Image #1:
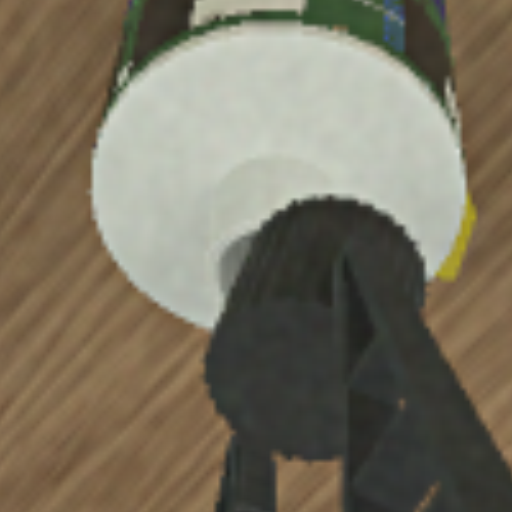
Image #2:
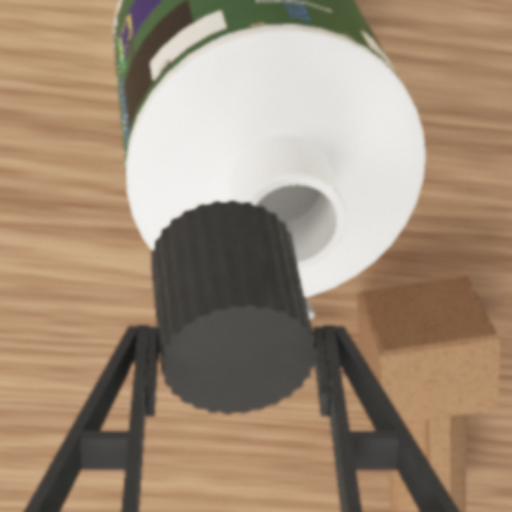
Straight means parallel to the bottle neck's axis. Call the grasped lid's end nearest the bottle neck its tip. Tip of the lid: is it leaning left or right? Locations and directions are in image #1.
Right.

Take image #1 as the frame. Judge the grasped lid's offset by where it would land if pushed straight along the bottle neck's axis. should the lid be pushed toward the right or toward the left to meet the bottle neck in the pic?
toward the left

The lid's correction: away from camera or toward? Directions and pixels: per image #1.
Away from the camera.

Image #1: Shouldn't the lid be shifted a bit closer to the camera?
No

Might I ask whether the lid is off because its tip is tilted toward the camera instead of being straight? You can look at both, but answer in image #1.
No

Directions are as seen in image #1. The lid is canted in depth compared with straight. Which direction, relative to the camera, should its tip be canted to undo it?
Toward the camera

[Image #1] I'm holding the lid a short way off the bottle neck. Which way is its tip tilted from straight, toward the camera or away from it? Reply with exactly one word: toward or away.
away
